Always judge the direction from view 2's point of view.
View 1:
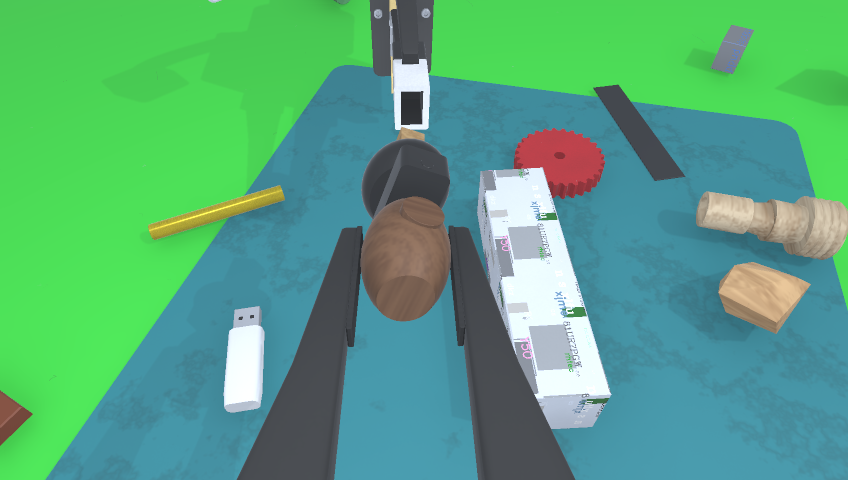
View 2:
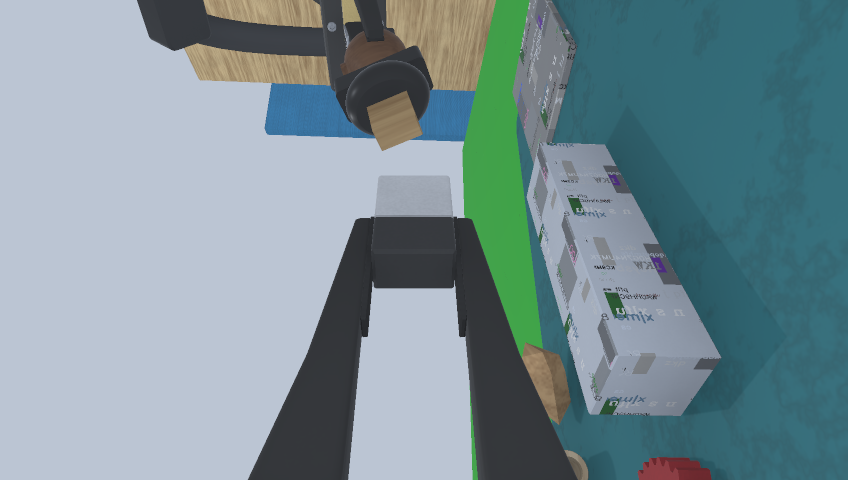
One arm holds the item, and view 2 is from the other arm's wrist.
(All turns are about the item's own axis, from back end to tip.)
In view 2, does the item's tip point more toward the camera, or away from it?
Toward
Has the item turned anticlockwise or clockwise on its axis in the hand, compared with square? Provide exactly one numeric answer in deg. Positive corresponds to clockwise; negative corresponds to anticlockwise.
-20
